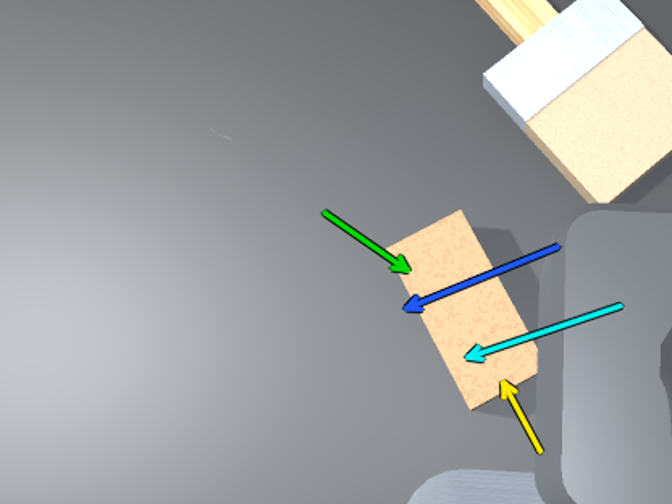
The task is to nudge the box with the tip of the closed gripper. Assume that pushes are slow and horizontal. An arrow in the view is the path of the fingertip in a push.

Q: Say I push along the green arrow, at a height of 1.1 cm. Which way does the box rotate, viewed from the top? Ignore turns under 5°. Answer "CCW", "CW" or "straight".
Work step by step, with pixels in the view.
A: The push goes from (324, 213) to (407, 270).
In the view, it goes mostly right.
The center of mass is at (466, 311).
The push's line passes through the center of mass.
Pushing right, through the center of mass, slides it with almost no turn.
Answer: straight
